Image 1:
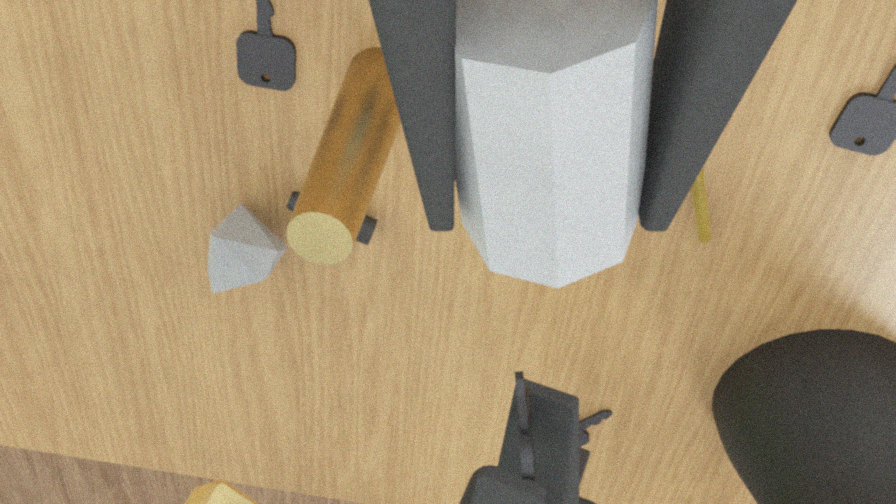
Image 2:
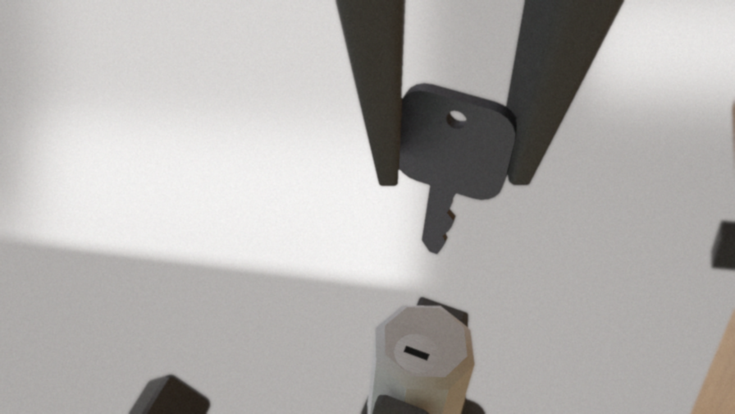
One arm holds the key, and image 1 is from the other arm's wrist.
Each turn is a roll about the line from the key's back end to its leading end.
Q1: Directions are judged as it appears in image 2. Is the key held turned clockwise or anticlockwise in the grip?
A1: Clockwise

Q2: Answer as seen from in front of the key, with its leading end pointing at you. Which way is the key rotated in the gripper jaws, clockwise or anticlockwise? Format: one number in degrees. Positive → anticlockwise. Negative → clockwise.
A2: 22

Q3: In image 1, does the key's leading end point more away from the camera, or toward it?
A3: Toward

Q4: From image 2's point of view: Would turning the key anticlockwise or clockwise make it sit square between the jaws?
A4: Anticlockwise
